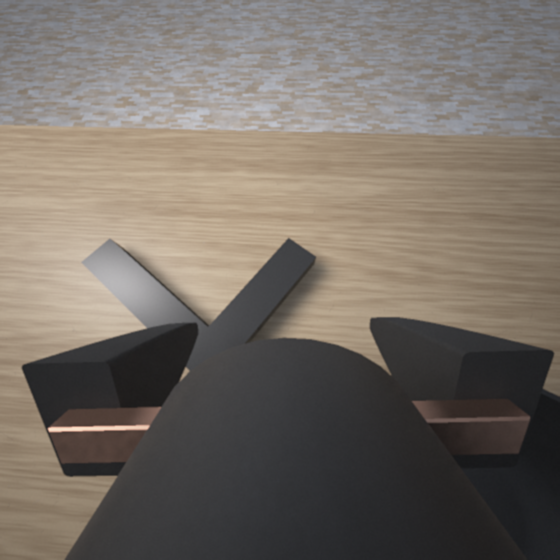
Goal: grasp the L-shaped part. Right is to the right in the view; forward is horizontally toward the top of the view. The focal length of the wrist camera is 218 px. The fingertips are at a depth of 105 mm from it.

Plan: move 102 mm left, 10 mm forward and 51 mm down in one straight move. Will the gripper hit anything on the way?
No.
